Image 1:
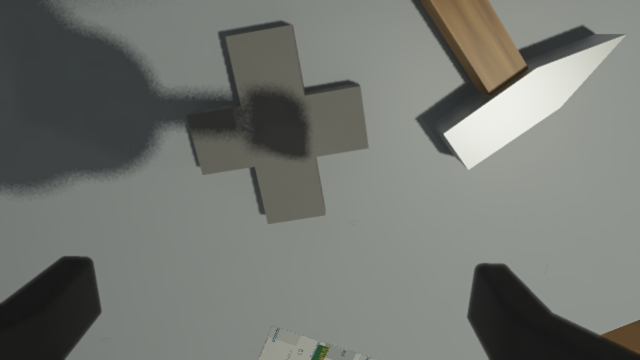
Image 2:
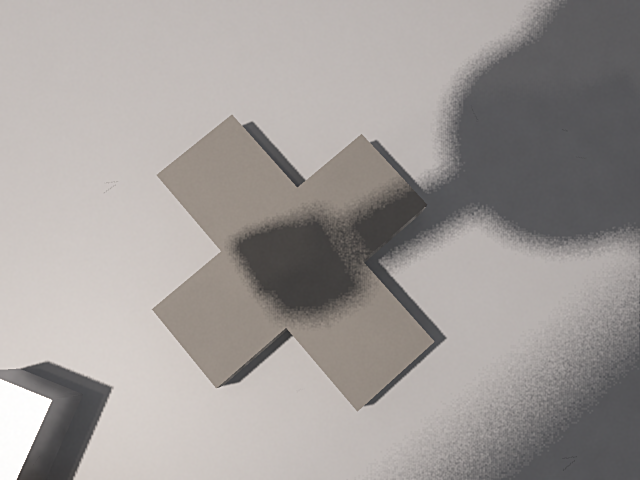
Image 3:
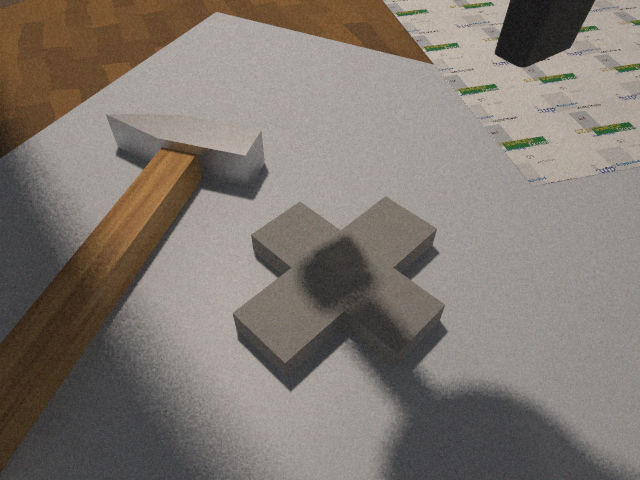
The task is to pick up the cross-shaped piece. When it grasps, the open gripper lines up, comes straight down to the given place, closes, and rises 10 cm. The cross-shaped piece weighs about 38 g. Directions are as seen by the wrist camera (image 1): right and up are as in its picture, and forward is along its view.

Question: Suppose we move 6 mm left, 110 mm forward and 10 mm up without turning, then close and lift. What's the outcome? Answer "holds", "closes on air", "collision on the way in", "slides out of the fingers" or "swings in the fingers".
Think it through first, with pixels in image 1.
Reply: Open fingertips: (200, 211) and (382, 214)
Their height above the table: 6 mm
Way in: clear.
The fingers overlap it by 4 mm from their tips.
Width at the pads: 29 mm
Once gripped, the pads press on it about 5° from head-on.
Weight: about 38 g
Center of mass: (279, 129), 40 mm horizontally from the middle of where it's gripped
The pads can hold that.
Answer: holds
